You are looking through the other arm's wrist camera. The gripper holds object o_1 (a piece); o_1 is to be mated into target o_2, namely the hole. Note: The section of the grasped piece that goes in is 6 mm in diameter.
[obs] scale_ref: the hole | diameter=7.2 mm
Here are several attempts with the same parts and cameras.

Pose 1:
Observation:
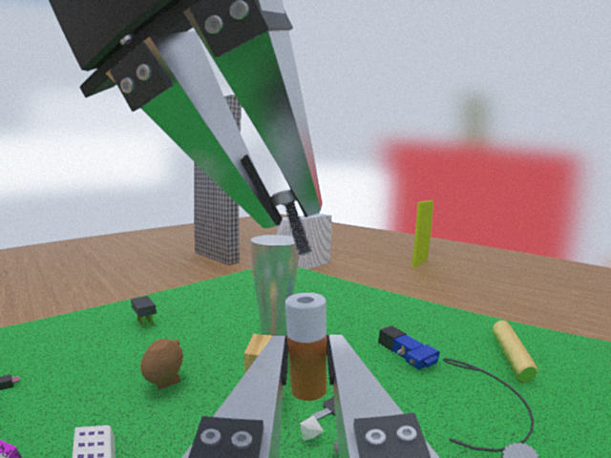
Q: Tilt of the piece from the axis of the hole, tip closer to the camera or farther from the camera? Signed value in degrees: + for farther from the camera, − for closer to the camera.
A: -6
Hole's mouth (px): (305, 299)
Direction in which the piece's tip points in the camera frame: [0.30, 0.95, 0.08]

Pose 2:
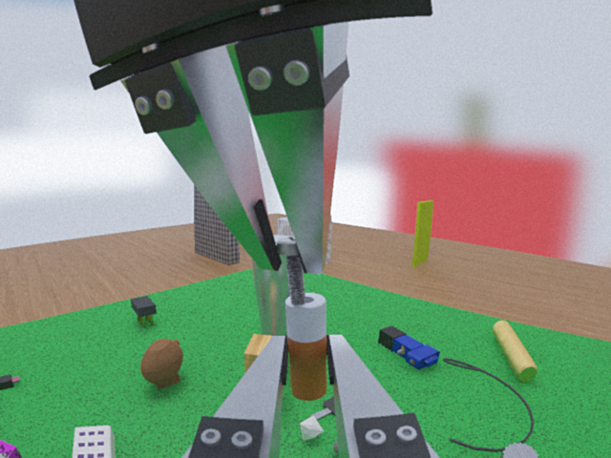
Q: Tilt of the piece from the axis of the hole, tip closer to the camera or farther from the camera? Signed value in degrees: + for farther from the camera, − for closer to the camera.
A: -1
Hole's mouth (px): (305, 299)
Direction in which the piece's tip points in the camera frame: [0.09, 0.98, 0.16]

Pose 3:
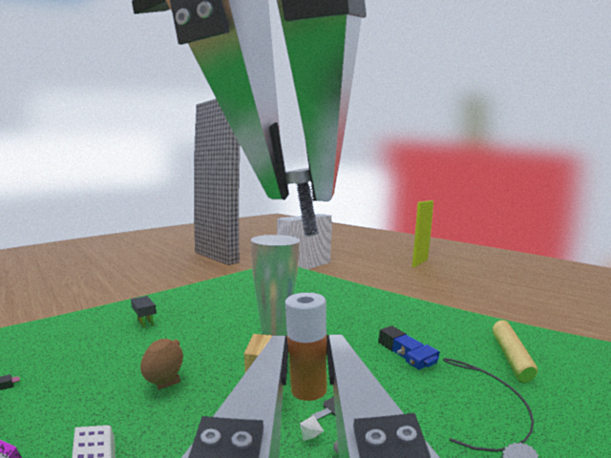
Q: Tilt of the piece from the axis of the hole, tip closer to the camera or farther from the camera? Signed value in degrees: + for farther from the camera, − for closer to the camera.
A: 2
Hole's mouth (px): (305, 299)
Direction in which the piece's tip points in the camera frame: [0.17, 0.96, 0.21]

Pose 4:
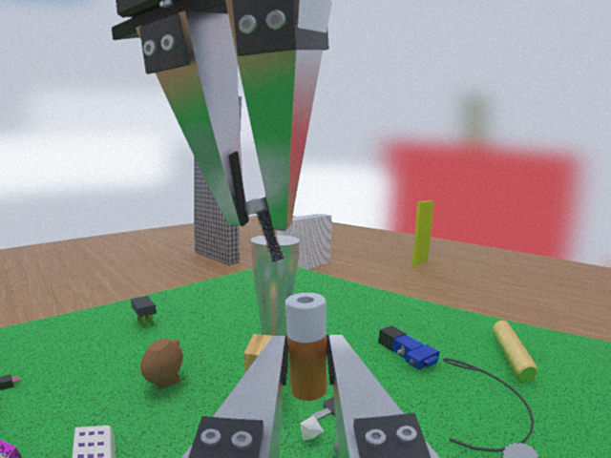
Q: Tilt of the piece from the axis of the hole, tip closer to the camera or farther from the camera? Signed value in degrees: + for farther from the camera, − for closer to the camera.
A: -10
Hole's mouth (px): (305, 299)
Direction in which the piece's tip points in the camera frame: [0.31, 0.95, 0.03]

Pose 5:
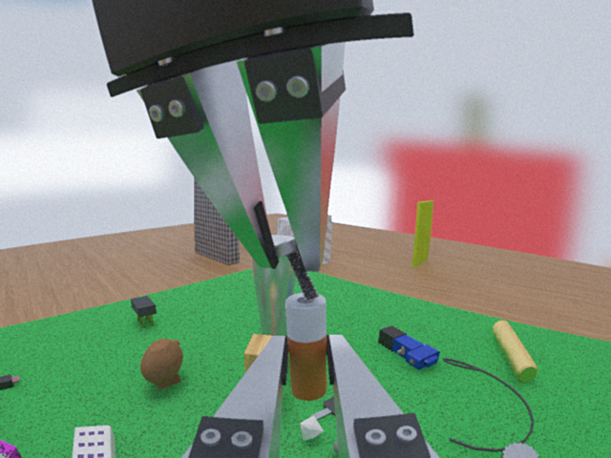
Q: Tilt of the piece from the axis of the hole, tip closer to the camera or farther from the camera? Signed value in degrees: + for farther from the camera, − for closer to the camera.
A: -15
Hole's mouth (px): (305, 299)
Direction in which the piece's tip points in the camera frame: [0.42, 0.91, -0.08]

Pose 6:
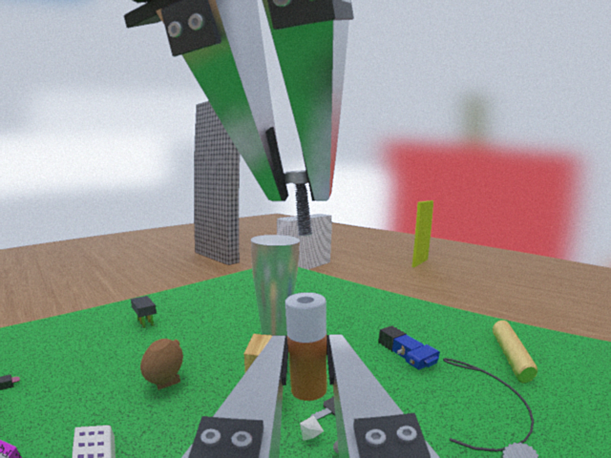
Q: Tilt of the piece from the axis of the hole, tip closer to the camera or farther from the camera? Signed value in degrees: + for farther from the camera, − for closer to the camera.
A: 0
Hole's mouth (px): (305, 299)
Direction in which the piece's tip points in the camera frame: [0.09, 0.98, 0.18]

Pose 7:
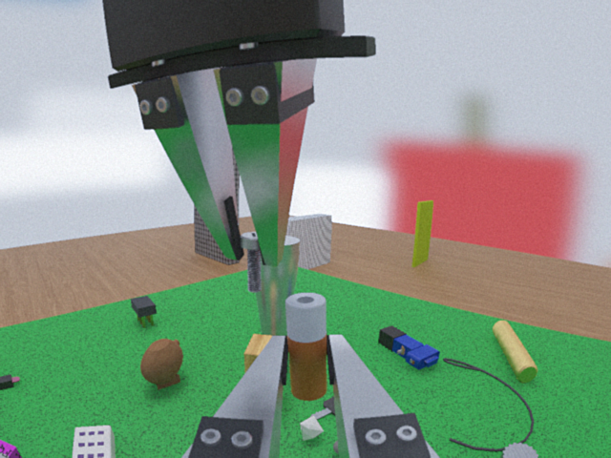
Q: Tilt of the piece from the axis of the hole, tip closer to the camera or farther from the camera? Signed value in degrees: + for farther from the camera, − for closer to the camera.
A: 3
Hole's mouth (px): (305, 299)
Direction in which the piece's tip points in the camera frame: [-0.03, 0.97, 0.22]

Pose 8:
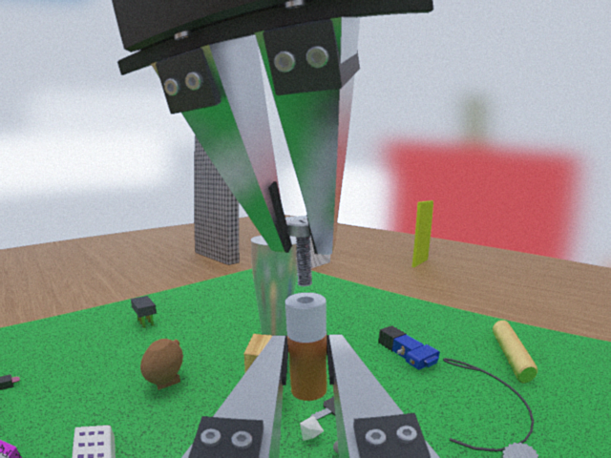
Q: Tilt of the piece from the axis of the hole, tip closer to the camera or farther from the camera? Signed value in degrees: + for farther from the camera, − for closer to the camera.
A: 0
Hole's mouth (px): (305, 299)
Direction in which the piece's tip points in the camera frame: [0.04, 0.98, 0.18]
